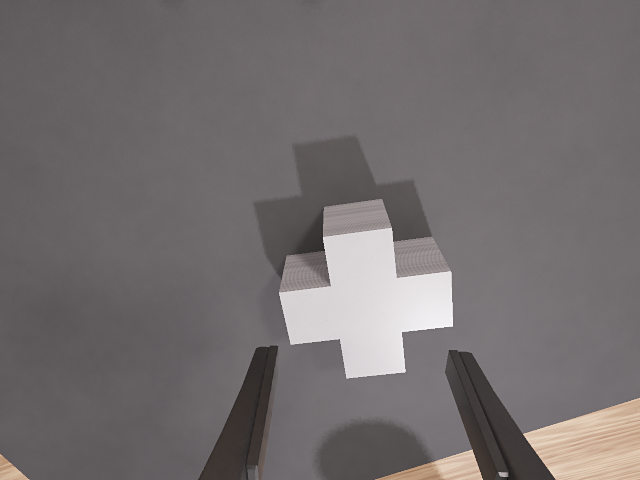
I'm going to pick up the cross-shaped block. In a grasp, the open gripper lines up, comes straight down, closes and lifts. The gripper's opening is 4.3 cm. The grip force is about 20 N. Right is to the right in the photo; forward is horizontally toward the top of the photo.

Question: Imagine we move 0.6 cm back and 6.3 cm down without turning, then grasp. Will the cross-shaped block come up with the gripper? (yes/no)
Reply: no
